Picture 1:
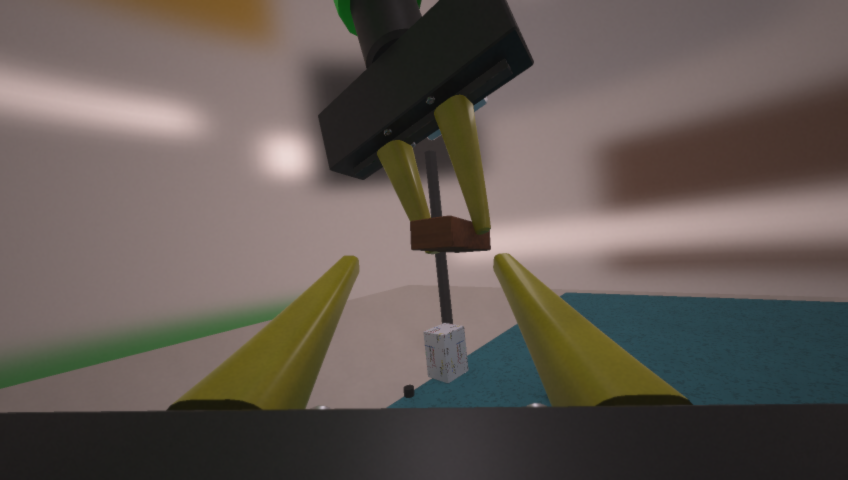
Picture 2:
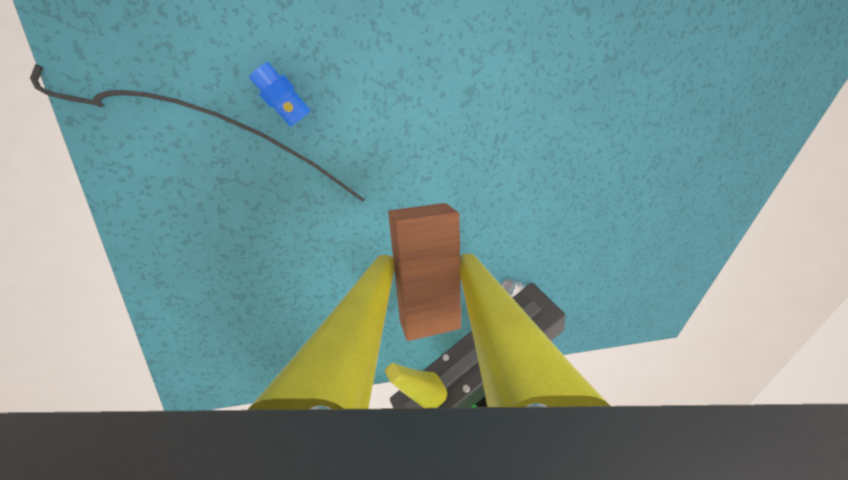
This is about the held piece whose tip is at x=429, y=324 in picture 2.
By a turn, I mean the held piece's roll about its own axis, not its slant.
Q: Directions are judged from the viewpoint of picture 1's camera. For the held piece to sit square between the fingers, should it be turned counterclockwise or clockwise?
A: counterclockwise
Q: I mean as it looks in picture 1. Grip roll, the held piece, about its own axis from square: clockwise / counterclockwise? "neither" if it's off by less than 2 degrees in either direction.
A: clockwise
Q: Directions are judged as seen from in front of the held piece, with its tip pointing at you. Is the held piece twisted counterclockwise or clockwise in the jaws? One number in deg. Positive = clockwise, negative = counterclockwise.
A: 16
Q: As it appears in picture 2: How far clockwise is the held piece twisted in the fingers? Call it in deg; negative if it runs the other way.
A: -16
